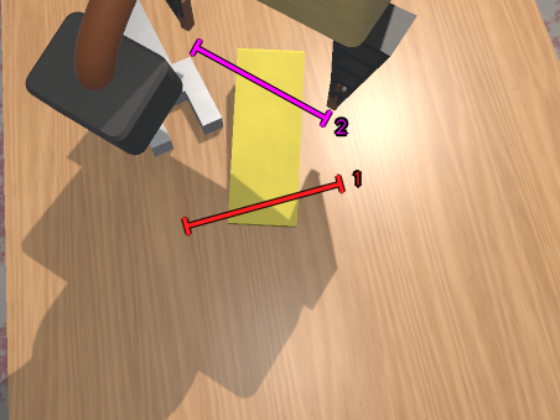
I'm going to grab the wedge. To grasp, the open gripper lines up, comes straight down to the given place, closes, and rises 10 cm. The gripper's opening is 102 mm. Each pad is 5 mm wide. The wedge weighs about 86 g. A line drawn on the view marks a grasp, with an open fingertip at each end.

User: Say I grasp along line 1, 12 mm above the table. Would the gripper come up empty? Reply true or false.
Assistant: true
